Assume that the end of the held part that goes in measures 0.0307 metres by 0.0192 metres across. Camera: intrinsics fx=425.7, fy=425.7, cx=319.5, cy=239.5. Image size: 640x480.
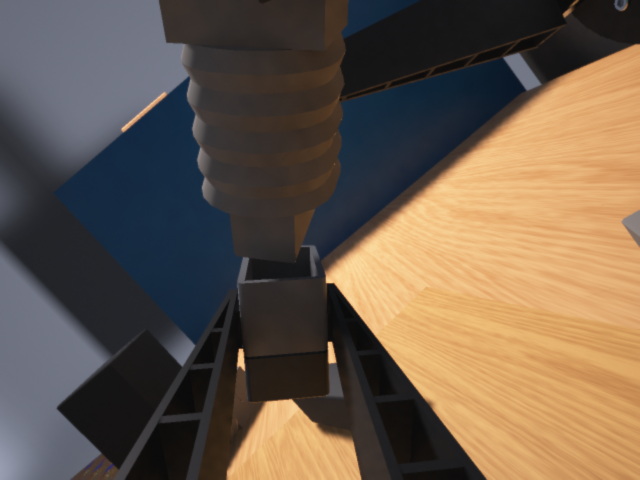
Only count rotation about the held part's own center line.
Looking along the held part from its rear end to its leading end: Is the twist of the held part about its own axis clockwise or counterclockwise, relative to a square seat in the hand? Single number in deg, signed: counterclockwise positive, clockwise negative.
-16

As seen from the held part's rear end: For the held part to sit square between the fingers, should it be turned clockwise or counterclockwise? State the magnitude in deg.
counterclockwise, 16°

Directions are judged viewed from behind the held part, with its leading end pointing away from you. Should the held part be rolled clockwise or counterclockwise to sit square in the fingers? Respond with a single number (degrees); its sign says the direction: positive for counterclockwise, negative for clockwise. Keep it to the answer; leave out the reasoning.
+16
